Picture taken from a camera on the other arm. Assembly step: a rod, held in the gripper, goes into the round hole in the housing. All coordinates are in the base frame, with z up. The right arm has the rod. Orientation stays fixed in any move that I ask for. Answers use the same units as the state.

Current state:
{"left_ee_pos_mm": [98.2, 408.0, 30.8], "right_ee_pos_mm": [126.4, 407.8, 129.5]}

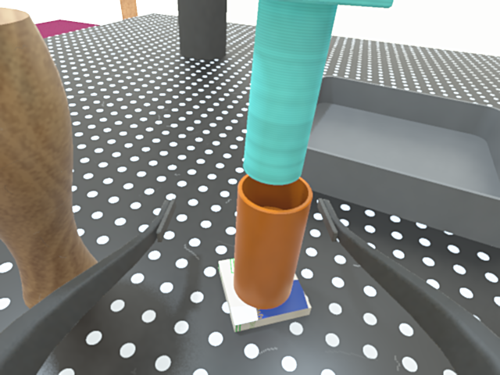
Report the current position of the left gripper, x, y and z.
[98.2, 408.0, 30.8]
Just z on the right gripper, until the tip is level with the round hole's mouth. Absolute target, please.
[126.4, 407.8, 120.7]
